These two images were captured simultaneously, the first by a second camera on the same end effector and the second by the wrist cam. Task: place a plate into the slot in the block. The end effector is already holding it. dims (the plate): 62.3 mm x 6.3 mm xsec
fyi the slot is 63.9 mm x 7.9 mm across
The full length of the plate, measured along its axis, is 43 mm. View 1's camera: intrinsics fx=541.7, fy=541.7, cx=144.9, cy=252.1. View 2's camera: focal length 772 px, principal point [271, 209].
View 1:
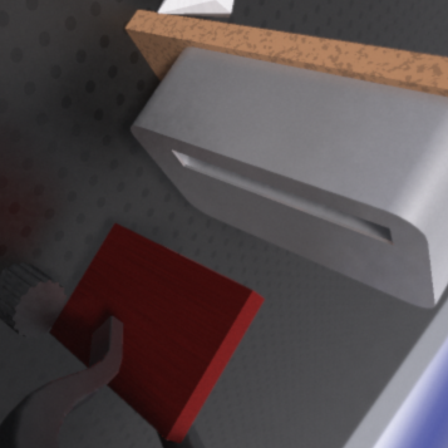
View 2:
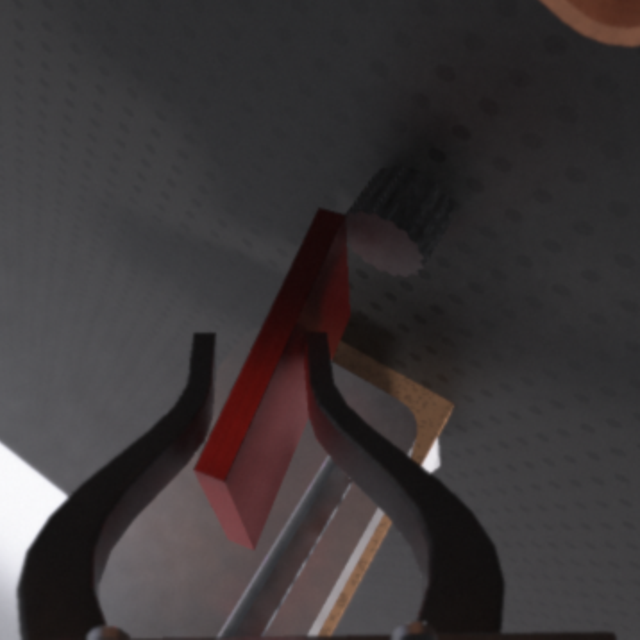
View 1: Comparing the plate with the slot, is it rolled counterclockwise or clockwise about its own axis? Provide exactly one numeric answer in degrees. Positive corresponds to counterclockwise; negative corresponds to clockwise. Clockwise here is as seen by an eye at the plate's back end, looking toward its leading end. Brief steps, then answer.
Across its leading end, its midline runs from [121, 226] to [259, 294]
Matched to the slot, that would run from [110, 219] to [268, 301]
So it's rolled about 11° counterclockwise
=> 11

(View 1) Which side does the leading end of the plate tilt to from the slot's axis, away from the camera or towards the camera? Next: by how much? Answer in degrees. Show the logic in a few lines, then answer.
If it were straight, the plate would be seen about 82° from end-on
It's seen about 85° from end-on
Its back end leans 85 - 82 = 3° away from the camera, so its leading end points towards the camera
=> towards, 3°

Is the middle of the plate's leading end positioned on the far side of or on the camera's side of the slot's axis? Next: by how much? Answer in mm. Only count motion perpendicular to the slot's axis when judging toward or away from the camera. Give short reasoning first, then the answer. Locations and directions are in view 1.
View 1: leading end at [180, 255], slot at [270, 192]
View 2: leading end at [294, 417], slot at [292, 549]
Let g be the gap along the axis, d the offset away from view 1's camera, and s the offset to the right in view 1
s ≈ -11.5 mm
In view 1 it looks 29.0 mm out along the axis: 0.95 g + 0.32 d + 0.01 s = 29.0
In view 2 it looks 28.5 mm out along the axis: 0.22 g + 0.92 d - 0.31 s = 28.5
Solving: g = 23.4 mm, d = 21.5 mm
=> far side, 21.5 mm

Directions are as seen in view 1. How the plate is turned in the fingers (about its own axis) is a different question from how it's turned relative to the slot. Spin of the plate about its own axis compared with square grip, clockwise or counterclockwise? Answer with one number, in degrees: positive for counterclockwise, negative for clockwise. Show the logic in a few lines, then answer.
Across its leading end, its midline runs from [121, 226] to [259, 294]
Square in the fingers, that would run from [148, 244] to [226, 271]
So it's rolled about 24° clockwise
=> -24
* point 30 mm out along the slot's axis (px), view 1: [209, 289]
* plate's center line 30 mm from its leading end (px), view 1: [128, 342]
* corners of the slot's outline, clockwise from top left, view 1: [173, 151], [387, 228], [391, 243], [184, 165]
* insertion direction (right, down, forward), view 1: [0.54, -0.83, 0.11]
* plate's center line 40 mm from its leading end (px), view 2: [278, 335]
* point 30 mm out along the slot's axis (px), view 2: [288, 516]
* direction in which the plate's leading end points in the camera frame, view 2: [0.10, 0.62, 0.78]
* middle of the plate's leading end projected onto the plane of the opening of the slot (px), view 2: [296, 451]
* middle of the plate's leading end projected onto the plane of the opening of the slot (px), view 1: [222, 190]
